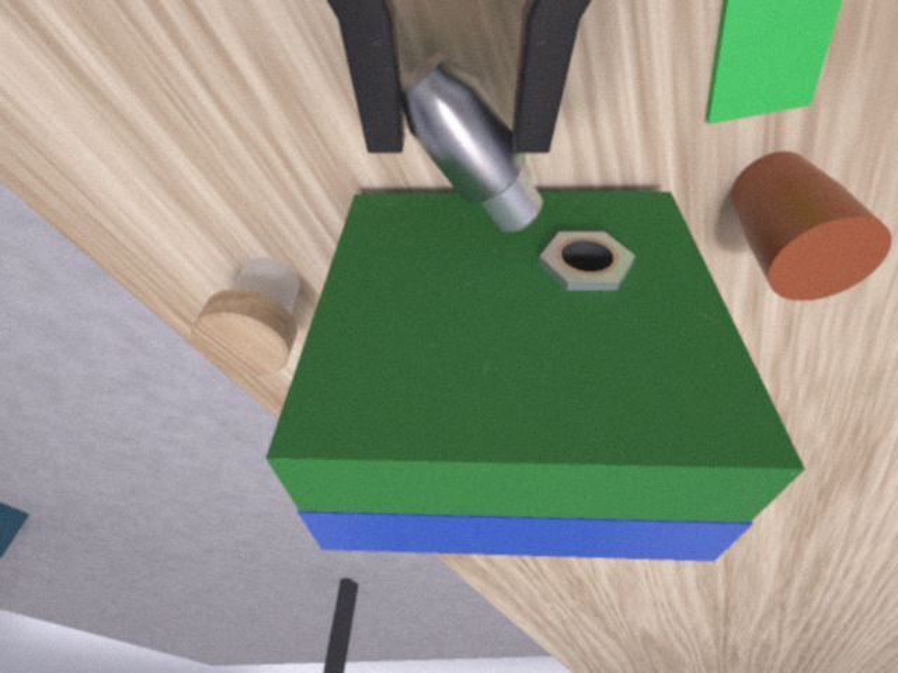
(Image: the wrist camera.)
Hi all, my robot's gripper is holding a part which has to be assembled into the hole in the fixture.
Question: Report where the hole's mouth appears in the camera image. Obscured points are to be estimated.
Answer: (587, 255)

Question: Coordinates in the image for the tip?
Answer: (523, 218)

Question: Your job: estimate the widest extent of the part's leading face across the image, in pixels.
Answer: 35

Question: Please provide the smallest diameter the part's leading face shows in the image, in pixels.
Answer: 18

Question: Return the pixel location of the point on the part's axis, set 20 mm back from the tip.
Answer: (478, 155)

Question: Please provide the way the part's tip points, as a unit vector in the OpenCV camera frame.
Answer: [0.59, 0.55, 0.59]

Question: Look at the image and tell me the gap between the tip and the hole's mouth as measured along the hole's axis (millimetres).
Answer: 5.5

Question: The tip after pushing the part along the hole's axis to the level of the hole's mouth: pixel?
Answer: (522, 236)

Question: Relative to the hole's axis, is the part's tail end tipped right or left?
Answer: left

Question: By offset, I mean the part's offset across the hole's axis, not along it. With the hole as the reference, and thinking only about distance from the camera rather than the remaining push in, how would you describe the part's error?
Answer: Further from the camera than the target

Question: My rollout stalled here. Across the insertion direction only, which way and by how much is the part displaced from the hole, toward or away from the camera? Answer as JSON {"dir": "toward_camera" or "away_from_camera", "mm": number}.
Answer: {"dir": "away_from_camera", "mm": 5.2}

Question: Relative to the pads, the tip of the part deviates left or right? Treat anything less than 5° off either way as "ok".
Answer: right
